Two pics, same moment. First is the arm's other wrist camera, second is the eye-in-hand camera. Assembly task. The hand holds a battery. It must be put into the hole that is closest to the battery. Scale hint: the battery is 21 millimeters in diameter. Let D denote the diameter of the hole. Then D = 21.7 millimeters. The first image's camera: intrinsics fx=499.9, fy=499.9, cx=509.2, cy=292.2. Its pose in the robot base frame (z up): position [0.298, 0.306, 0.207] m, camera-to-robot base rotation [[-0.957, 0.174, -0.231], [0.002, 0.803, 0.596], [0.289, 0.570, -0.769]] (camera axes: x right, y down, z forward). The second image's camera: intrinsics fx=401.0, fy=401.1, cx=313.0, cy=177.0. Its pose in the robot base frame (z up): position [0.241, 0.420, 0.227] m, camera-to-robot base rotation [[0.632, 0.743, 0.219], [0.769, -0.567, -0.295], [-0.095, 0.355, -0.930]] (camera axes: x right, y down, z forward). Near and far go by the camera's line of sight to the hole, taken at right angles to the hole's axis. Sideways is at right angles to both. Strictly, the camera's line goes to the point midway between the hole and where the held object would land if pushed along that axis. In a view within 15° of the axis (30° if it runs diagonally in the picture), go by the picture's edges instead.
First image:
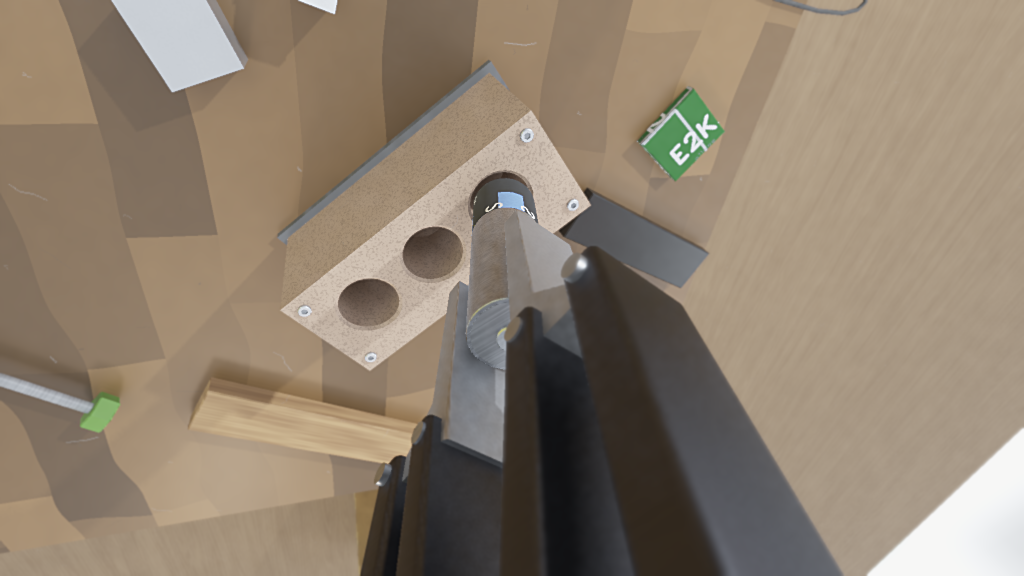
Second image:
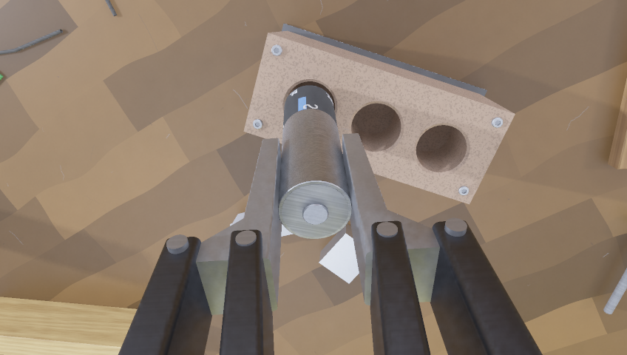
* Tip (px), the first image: (504, 207)
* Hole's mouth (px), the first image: (501, 203)
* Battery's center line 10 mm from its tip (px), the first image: (505, 219)
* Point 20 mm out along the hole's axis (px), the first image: (518, 230)
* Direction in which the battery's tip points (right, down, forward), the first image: [-0.03, -0.56, 0.83]
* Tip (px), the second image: (309, 108)
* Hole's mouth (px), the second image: (310, 107)
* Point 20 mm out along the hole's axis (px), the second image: (304, 117)
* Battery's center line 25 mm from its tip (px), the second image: (310, 136)
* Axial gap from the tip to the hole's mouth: 3.3 mm
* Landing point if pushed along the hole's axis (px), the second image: (309, 107)
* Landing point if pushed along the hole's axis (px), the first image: (501, 202)
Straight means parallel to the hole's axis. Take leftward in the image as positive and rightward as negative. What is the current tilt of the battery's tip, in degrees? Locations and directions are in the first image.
-12°
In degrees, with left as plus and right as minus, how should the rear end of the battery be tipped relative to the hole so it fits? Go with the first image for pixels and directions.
-12°
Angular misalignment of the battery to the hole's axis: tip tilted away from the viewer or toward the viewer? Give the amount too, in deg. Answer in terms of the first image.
10 deg away
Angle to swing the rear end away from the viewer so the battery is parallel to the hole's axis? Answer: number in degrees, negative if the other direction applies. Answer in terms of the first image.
+10
